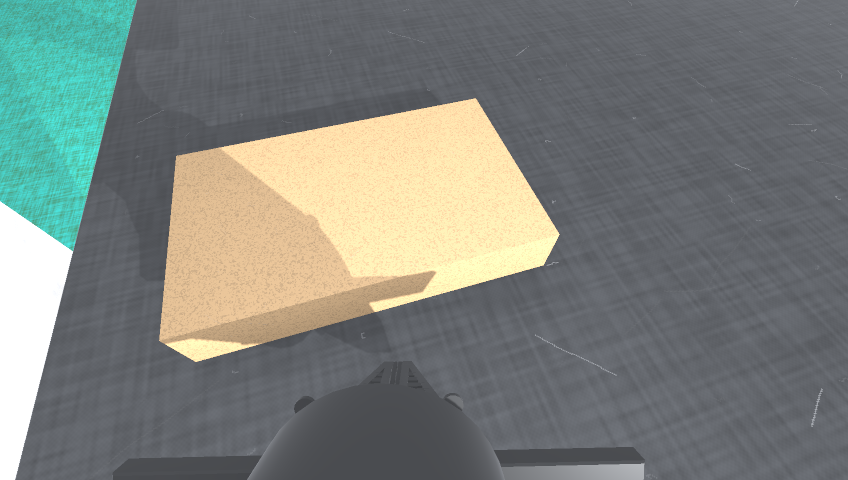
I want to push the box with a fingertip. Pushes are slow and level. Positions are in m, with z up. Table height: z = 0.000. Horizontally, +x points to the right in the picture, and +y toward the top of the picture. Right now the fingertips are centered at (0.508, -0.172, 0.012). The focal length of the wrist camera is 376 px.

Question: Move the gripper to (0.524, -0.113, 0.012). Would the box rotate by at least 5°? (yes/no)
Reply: yes

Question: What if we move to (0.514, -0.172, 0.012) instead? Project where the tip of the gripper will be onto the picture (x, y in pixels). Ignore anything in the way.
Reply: (413, 371)

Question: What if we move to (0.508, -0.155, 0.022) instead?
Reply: (398, 321)

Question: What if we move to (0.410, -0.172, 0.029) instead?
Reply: (139, 358)

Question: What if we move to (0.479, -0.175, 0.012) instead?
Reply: (328, 376)
